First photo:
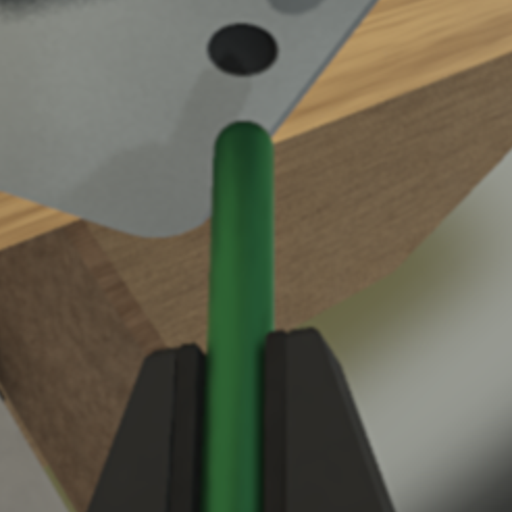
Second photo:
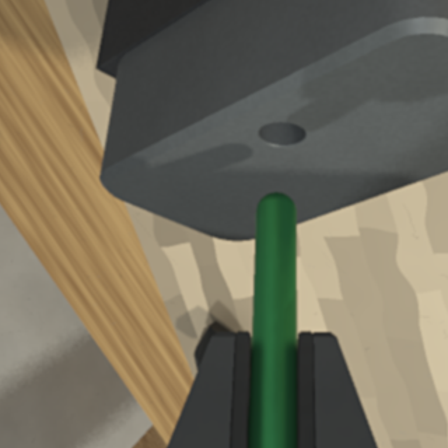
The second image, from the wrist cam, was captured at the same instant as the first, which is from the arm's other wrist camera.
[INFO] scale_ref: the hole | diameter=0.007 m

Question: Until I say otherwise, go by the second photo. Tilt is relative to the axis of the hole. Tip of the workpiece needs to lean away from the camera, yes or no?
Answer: No
